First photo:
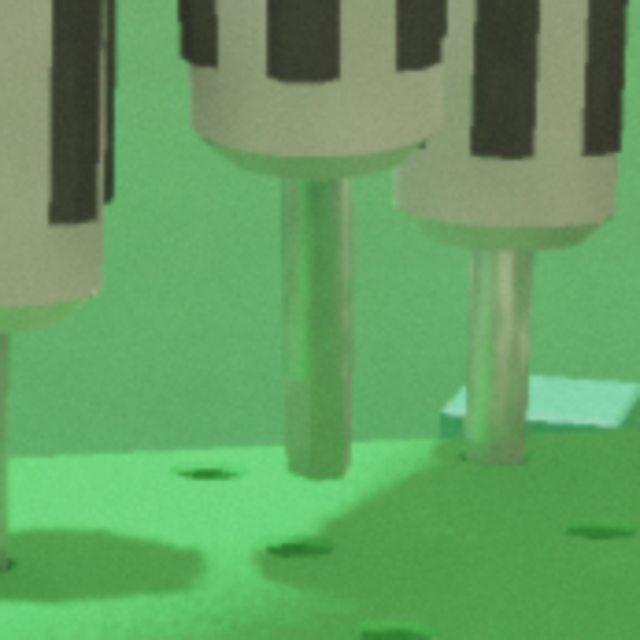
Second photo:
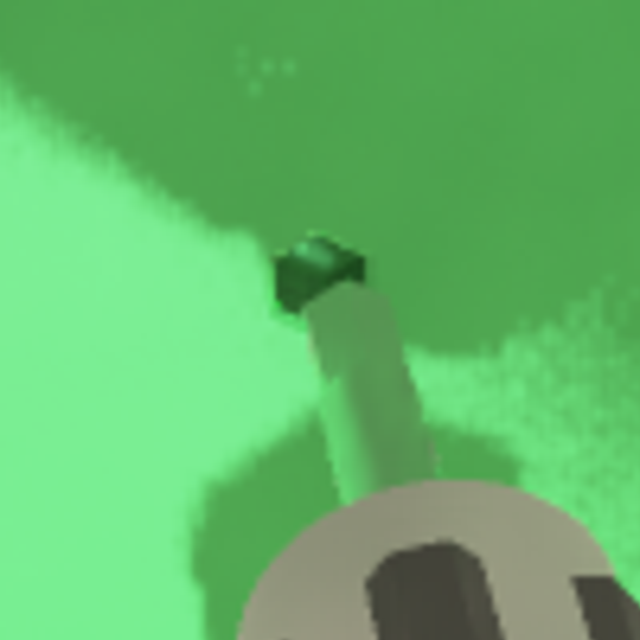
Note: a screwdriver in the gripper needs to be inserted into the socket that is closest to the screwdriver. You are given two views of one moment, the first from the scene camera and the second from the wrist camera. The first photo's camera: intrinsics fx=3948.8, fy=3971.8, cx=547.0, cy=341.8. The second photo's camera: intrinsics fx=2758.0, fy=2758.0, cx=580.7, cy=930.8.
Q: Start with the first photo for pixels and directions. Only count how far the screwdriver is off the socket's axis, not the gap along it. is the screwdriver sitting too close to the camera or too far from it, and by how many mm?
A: too close to the camera, 1.1 mm
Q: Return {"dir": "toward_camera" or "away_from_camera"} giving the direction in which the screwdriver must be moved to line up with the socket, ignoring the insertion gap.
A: {"dir": "away_from_camera"}
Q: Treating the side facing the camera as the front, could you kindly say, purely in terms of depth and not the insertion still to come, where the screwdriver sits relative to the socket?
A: In front of it
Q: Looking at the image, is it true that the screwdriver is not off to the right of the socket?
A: No
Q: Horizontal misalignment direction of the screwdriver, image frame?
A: right
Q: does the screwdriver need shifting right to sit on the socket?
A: no
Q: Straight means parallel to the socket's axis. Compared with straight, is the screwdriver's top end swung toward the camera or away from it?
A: The top end is swung toward the camera.
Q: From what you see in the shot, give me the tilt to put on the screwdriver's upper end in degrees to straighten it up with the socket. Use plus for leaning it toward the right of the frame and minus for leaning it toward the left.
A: 2.0°
